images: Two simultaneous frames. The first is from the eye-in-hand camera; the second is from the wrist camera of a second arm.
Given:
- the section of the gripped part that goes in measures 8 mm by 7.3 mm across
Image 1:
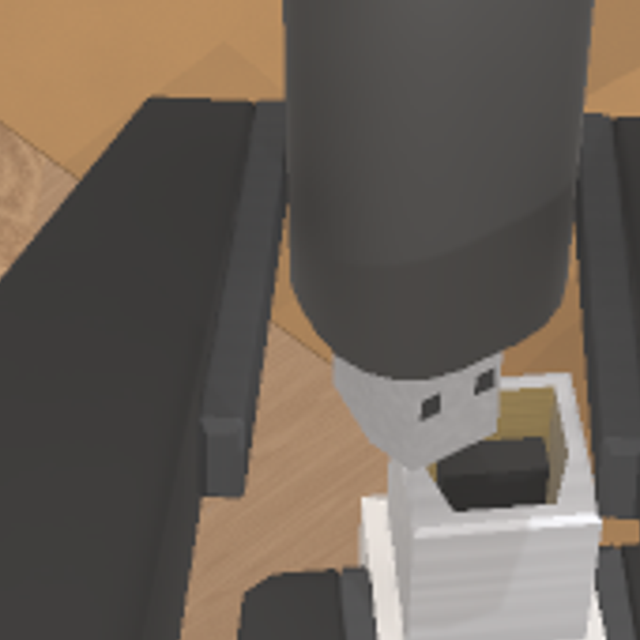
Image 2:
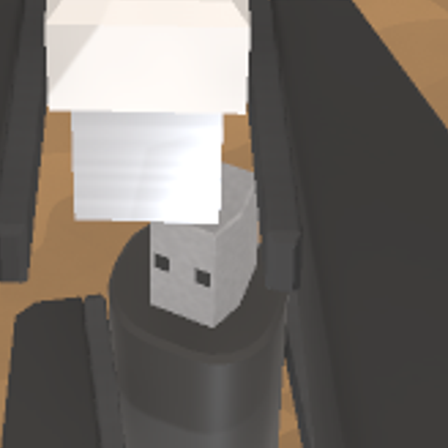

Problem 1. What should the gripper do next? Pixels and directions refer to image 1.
Roll the gripped part 23 degrees clockwise, as seen from its rear end. Move the gripped part 4.4 mm to the right. Then guide it straight in.
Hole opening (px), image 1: (494, 448)
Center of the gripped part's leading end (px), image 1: (423, 406)
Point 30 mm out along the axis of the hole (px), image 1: (525, 100)
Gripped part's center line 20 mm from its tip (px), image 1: (431, 178)
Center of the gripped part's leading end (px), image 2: (198, 190)
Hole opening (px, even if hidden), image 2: (146, 170)
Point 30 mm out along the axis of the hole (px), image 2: (145, 394)
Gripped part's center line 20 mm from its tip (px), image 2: (196, 340)
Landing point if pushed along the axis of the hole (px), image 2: (199, 162)
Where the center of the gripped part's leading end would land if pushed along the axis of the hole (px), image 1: (421, 440)
